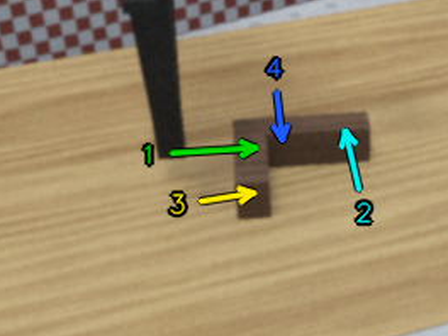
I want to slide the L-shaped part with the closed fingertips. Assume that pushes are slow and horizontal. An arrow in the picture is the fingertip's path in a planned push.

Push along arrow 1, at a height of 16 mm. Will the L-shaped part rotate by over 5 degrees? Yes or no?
No
